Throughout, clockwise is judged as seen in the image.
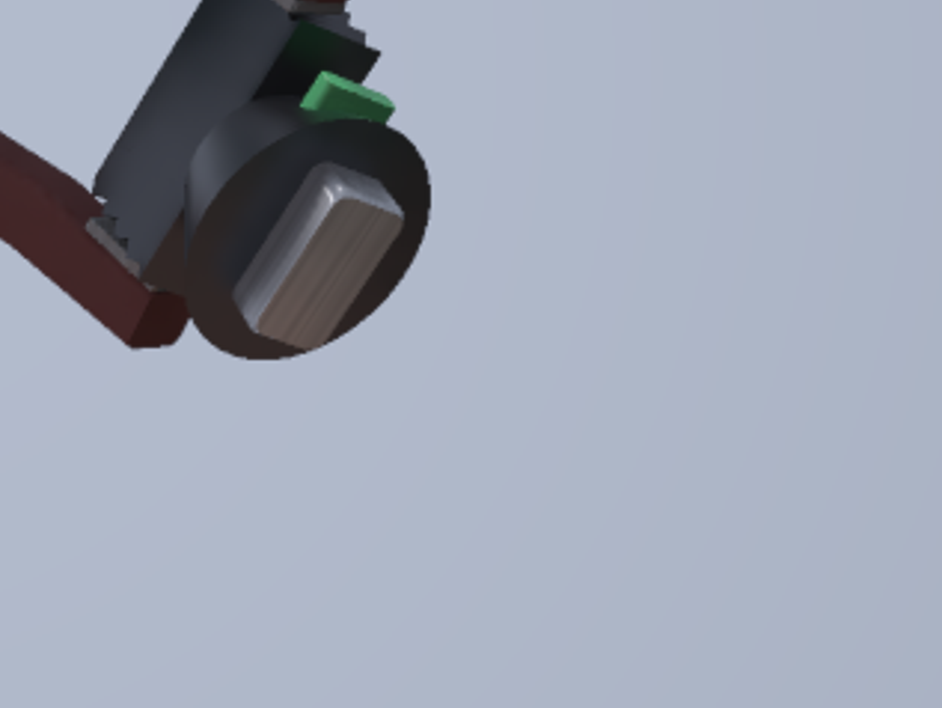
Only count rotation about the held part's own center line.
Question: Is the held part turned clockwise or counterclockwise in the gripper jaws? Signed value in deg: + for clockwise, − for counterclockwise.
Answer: 6
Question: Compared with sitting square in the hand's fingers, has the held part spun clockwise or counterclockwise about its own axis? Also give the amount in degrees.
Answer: 6° clockwise
